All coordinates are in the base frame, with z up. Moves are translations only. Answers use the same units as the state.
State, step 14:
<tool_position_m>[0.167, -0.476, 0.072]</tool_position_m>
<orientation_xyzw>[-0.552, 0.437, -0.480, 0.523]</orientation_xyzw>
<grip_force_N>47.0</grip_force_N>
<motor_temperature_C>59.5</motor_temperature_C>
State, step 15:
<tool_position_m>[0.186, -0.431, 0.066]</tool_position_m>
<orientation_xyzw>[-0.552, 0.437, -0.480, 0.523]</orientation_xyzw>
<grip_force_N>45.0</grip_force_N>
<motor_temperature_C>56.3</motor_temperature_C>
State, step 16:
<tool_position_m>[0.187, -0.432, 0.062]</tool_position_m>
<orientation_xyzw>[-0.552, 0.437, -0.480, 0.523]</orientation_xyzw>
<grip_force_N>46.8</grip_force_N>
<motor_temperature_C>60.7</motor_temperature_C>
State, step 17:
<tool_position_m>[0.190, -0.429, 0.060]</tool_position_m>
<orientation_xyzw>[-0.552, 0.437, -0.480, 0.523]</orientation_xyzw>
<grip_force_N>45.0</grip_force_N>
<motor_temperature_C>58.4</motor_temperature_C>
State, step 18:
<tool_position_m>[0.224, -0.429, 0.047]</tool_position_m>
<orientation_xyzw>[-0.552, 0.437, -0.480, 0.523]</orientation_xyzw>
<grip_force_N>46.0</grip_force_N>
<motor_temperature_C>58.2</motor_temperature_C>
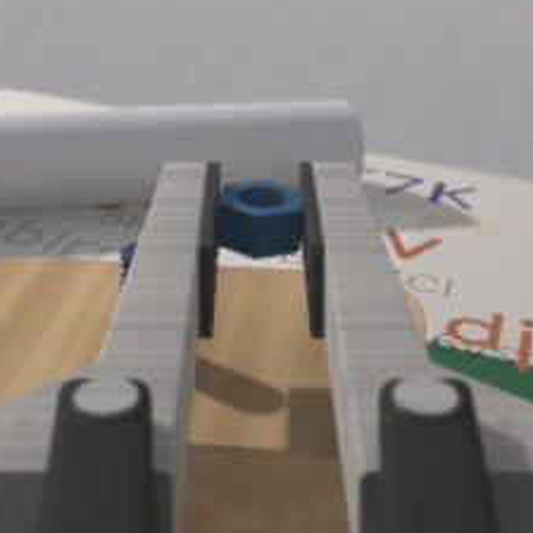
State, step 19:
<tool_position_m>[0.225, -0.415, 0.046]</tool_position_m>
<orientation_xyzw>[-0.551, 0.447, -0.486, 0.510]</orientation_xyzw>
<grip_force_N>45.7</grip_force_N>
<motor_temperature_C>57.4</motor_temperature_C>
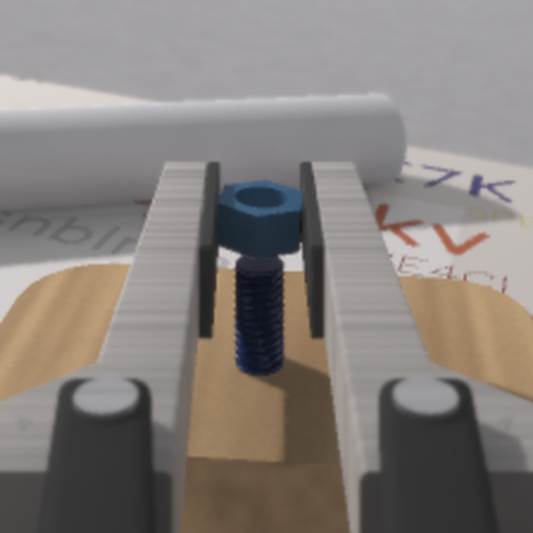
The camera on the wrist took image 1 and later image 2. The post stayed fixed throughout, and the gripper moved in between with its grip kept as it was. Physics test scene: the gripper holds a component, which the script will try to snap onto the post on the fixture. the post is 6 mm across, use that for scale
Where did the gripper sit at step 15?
[0.186, -0.431, 0.066]
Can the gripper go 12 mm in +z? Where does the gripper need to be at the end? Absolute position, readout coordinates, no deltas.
[0.225, -0.415, 0.058]
